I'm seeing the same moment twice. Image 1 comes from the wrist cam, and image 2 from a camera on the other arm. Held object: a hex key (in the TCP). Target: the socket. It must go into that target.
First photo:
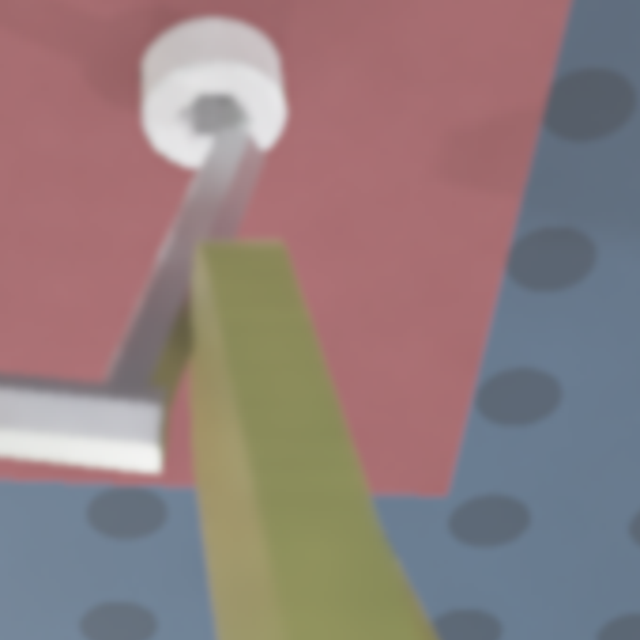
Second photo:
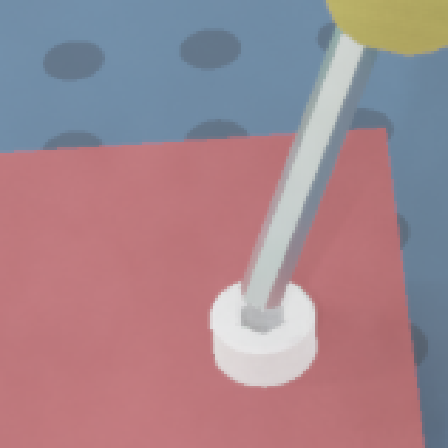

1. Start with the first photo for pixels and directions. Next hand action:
Swing the hex key's tail end 10° right and 24° away from the camera, pivoting on its leading end. Turn it 5° clockwise, as seen from its tail end. Move the hex key 1.2 mm left. Then push it straight in.
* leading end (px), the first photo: [236, 153]
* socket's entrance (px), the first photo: [214, 119]
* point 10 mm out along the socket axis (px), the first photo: [222, 222]
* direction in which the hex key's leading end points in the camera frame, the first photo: [0.22, -0.29, 0.93]
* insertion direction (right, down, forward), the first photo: [0.01, -0.64, 0.77]
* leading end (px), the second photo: [258, 299]
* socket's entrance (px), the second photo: [262, 312]
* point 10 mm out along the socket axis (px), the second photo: [256, 233]
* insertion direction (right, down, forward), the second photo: [0.06, 0.62, 0.78]
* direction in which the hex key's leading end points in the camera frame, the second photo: [-0.30, 0.76, 0.57]
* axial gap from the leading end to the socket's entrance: 3.1 mm
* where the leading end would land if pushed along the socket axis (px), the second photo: [260, 322]
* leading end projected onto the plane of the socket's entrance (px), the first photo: [233, 122]
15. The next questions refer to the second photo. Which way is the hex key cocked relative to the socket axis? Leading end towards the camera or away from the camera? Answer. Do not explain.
towards
